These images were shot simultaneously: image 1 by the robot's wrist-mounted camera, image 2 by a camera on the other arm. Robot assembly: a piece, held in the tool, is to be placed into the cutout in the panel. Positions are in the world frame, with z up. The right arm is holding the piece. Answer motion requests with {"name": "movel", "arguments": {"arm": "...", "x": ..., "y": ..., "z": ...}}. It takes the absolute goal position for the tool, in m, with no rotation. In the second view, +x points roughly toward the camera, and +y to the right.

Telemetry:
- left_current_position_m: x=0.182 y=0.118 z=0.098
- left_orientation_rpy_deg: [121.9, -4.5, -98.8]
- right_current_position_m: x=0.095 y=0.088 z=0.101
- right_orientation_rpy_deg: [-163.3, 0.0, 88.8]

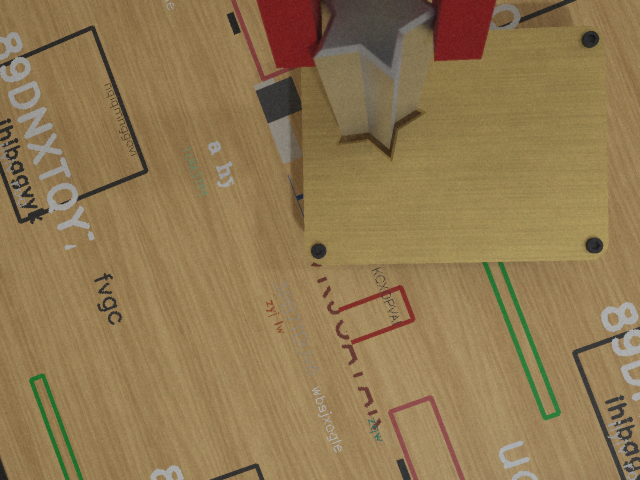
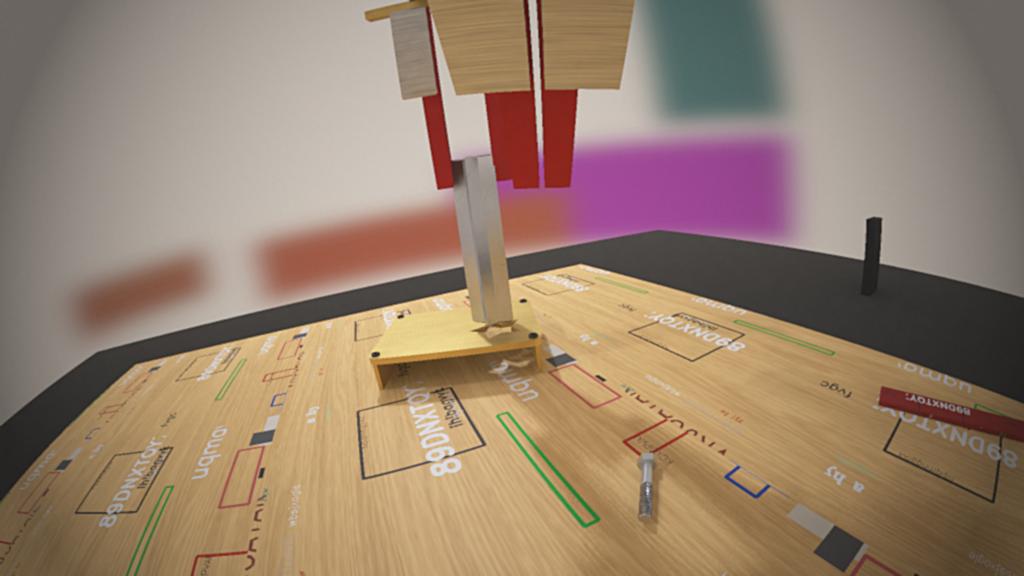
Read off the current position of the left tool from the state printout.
x=0.182 y=0.118 z=0.098
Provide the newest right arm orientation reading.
[-163.3, 0.0, 88.8]
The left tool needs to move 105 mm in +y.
{"name": "movel", "arguments": {"arm": "left", "x": 0.182, "y": 0.223, "z": 0.098}}
